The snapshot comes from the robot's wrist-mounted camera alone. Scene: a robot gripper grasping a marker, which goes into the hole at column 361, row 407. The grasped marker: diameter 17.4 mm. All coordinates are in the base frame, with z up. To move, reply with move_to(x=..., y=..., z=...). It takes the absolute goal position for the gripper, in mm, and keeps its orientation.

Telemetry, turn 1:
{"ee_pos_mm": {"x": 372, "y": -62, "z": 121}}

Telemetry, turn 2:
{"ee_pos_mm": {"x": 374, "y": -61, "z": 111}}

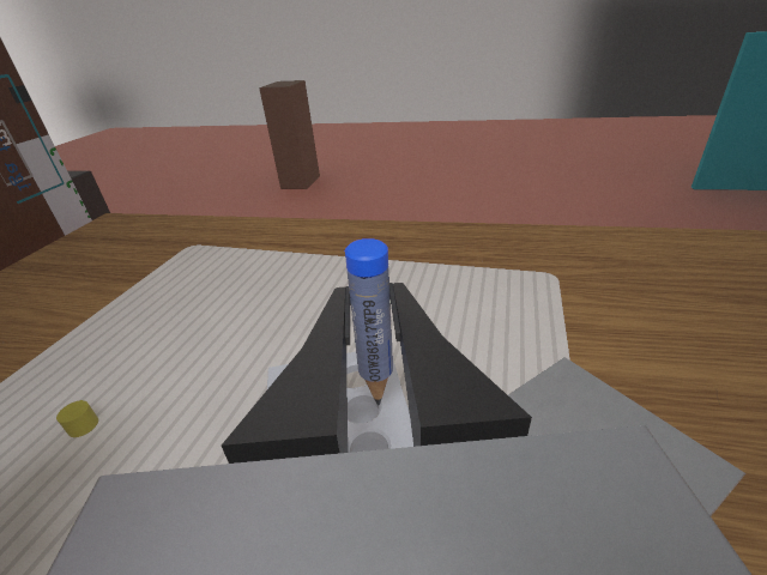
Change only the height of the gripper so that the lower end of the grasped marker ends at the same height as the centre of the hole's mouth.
move_to(x=374, y=-61, z=109)
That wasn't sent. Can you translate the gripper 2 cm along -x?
move_to(x=354, y=-61, z=111)
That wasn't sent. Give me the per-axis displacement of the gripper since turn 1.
{"x": 2, "y": 1, "z": -10}
